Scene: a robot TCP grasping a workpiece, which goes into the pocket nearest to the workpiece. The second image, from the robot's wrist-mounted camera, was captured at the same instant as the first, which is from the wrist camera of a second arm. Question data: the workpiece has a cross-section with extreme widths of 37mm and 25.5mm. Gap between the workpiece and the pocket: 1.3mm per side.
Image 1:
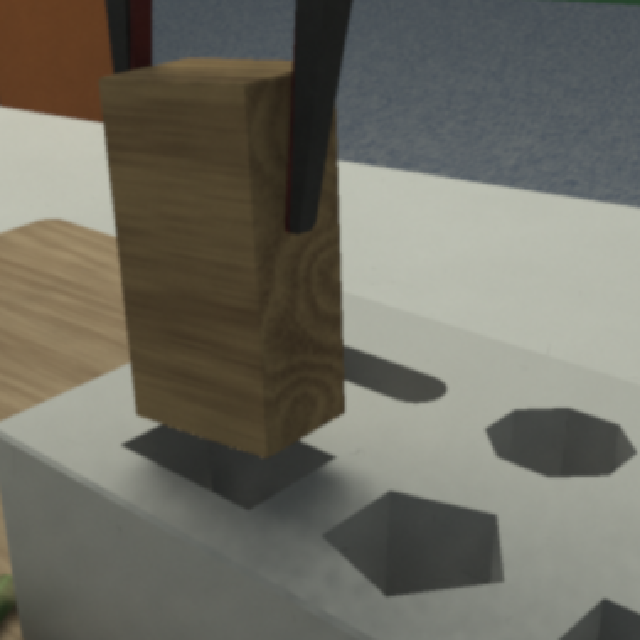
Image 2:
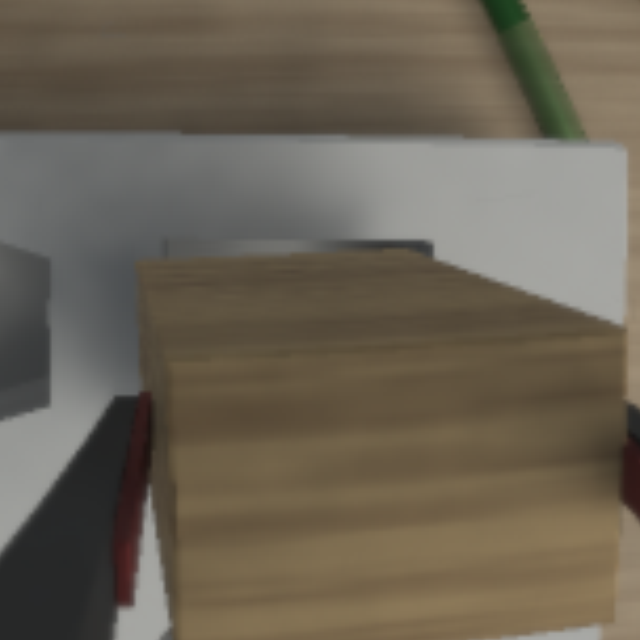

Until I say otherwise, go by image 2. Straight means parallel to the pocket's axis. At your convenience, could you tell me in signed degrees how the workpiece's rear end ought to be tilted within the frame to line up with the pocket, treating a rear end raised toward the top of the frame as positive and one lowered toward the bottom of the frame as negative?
+2°
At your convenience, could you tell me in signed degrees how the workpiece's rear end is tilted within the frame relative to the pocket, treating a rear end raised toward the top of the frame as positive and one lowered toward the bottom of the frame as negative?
-2°
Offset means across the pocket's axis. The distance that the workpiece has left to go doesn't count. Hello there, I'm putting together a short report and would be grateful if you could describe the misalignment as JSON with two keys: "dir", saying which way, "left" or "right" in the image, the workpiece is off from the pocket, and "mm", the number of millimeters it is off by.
{"dir": "left", "mm": 4.0}
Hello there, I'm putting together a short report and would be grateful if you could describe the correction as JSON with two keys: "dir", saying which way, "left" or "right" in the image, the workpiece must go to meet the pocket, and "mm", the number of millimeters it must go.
{"dir": "right", "mm": 4.0}
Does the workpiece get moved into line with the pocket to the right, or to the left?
right
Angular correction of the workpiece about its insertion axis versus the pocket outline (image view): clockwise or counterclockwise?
clockwise
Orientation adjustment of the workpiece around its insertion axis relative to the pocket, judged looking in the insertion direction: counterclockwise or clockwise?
clockwise
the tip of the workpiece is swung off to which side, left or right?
left
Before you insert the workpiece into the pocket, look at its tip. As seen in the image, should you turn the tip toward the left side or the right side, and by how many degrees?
The right side, 5 degrees
